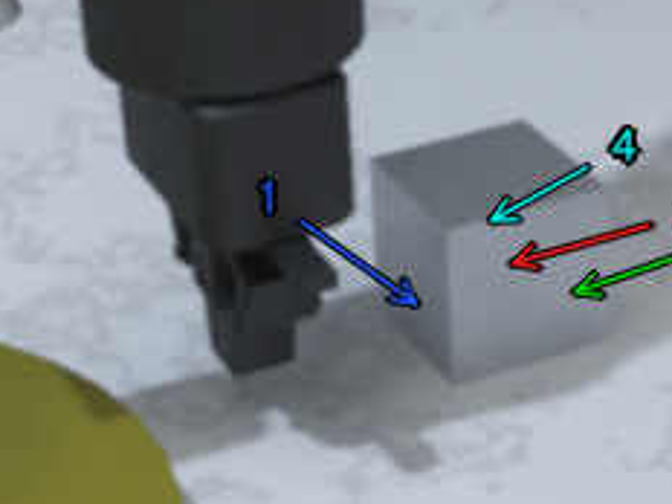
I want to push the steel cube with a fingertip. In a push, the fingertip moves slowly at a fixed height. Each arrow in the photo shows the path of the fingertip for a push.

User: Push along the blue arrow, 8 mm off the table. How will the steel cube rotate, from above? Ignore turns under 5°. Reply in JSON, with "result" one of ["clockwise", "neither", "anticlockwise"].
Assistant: {"result": "anticlockwise"}
